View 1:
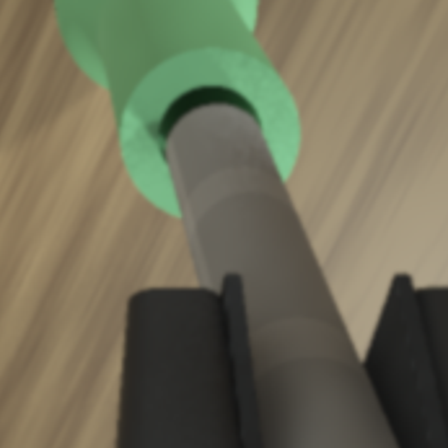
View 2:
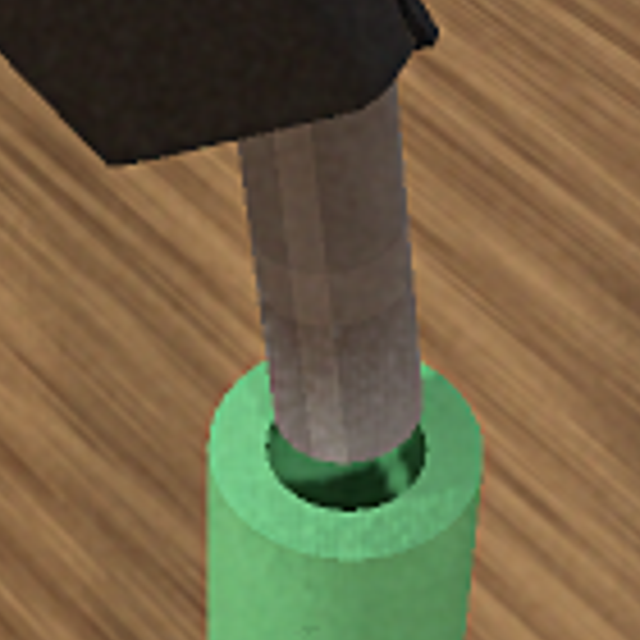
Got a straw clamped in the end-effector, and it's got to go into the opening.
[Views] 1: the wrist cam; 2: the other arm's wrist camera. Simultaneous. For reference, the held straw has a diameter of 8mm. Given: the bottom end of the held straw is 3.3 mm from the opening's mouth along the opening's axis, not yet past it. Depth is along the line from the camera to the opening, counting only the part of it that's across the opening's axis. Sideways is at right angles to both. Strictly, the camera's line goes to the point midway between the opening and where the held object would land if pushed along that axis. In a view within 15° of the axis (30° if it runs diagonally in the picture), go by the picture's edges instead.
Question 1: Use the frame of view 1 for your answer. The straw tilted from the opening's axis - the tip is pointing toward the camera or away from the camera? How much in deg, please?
6 degrees toward

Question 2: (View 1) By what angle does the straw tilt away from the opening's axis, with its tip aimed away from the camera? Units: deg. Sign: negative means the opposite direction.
-6
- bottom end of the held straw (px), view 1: (215, 150)
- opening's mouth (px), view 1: (210, 135)
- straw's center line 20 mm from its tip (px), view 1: (266, 297)
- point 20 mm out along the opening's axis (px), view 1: (253, 242)
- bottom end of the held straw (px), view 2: (348, 404)
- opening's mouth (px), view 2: (346, 446)
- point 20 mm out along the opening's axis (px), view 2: (361, 178)
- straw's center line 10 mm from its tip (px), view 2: (333, 269)
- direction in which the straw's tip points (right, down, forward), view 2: [0.08, 0.81, 0.58]
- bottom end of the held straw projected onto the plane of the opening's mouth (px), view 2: (346, 445)
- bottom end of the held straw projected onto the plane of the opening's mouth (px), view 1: (209, 136)
